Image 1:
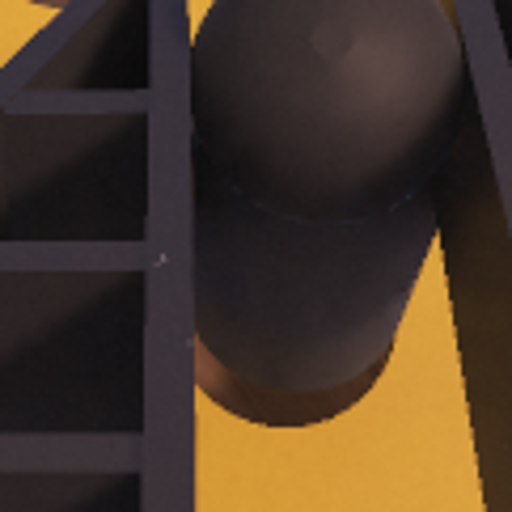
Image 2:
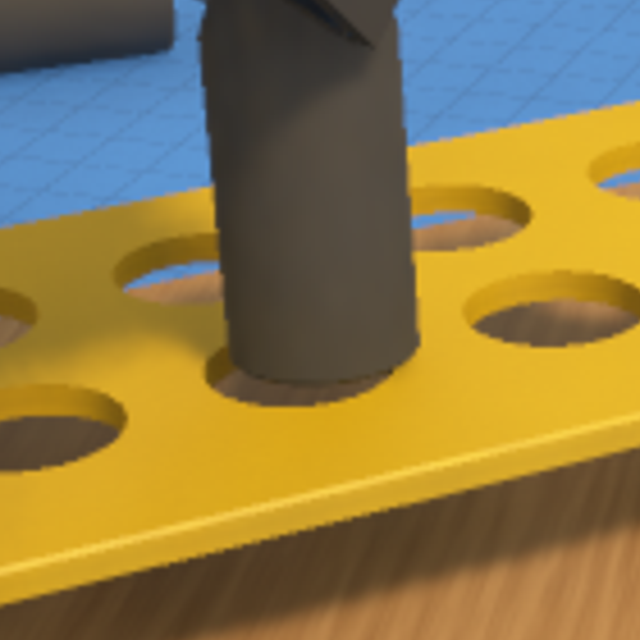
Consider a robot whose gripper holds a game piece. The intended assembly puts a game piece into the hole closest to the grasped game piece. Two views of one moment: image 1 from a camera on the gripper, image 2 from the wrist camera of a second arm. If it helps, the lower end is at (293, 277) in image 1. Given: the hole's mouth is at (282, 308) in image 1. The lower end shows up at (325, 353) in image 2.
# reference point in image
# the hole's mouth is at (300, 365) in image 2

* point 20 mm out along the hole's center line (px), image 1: (312, 252)
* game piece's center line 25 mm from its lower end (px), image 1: (309, 180)
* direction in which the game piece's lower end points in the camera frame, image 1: [0.05, 0.43, 0.90]
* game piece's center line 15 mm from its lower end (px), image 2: (310, 172)
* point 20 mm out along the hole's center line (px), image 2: (279, 127)
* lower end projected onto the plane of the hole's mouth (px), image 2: (325, 360)
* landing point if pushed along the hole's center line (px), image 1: (292, 279)
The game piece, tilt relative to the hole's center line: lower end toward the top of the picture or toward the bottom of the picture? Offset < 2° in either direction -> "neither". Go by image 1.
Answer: down
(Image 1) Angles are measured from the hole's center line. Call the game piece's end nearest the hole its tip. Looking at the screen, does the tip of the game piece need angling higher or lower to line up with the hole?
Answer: Higher
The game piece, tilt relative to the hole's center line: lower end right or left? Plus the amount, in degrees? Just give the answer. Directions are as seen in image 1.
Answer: 3° right
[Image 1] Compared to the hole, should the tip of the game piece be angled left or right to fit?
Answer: Left.
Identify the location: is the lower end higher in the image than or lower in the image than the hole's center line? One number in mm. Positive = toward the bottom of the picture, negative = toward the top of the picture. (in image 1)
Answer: -2.0
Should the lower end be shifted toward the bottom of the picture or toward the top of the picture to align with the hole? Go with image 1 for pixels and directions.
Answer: down
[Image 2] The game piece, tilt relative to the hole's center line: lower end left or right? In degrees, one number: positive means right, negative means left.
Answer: 0
